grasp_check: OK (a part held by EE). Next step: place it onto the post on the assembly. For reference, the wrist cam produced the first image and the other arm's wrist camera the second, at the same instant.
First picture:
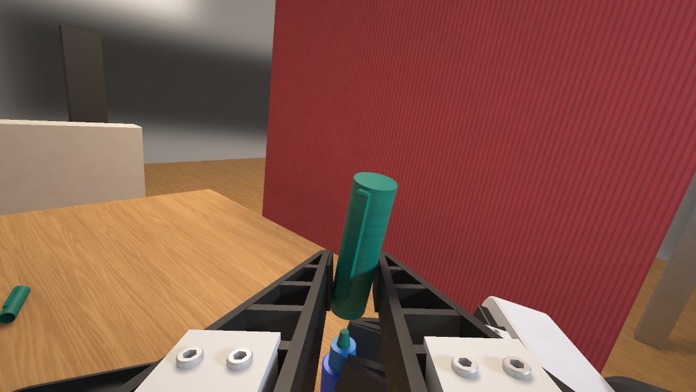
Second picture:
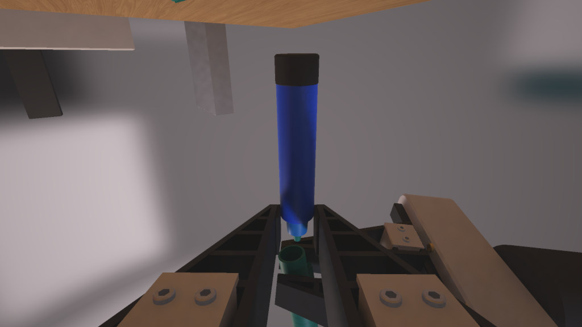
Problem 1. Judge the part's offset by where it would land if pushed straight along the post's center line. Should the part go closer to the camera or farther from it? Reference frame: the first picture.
Closer
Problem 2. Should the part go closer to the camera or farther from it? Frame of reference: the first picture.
Closer
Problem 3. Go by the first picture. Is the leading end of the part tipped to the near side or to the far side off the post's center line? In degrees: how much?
far side, 9°
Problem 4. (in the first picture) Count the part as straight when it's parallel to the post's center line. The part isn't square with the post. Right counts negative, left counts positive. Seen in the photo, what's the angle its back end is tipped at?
-6°
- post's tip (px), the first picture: (344, 331)
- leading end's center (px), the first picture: (347, 306)
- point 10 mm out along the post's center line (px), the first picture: (346, 307)
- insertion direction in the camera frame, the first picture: [-0.08, 0.96, 0.28]
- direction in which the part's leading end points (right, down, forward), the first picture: [-0.17, 0.89, 0.42]
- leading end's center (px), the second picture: (291, 253)
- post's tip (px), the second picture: (297, 239)
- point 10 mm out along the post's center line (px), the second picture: (297, 255)
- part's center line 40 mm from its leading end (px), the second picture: (303, 315)
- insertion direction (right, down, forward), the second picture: [-0.01, -0.91, -0.42]
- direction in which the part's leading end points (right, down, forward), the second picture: [-0.16, -0.93, -0.32]
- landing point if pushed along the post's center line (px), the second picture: (291, 239)
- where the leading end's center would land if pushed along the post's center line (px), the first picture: (345, 326)
